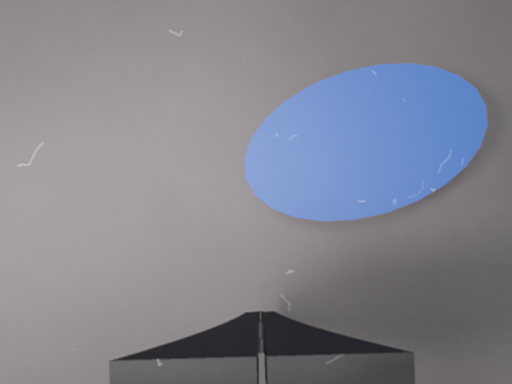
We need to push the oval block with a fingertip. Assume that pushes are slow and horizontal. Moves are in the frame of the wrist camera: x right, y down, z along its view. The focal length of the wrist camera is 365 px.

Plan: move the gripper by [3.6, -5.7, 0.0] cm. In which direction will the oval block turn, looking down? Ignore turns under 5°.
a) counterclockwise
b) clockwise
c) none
c

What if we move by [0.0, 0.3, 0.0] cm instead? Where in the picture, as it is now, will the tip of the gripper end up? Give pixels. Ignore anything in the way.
[260, 332]
